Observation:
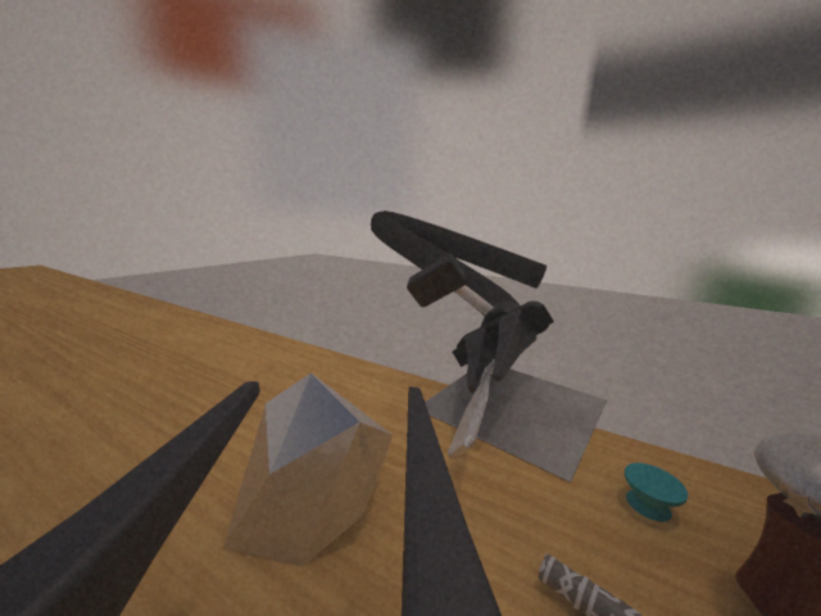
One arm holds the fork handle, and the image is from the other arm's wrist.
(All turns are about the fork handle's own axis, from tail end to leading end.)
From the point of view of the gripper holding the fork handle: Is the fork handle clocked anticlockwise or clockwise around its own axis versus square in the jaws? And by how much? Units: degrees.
16.8° clockwise

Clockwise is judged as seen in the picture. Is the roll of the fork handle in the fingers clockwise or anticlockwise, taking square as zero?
anticlockwise
